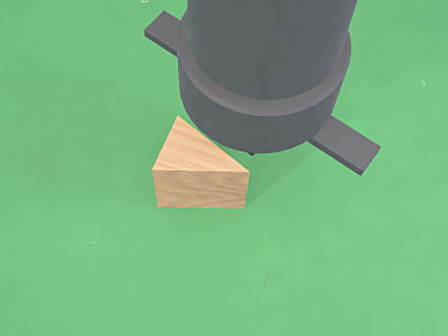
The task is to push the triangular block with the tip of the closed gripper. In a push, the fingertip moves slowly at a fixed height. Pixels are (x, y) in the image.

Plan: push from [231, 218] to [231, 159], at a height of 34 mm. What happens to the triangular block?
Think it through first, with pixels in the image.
In the image, it goes mostly up.
The center of mass is at [193, 172]. Projected to the push's height, it's at [193, 161].
The push's line passes right of the center of mass.
Pushing up, right of the center of mass, turns it counterclockwise.
Answer: It slides, and turns counterclockwise by about 45° (seen from above).
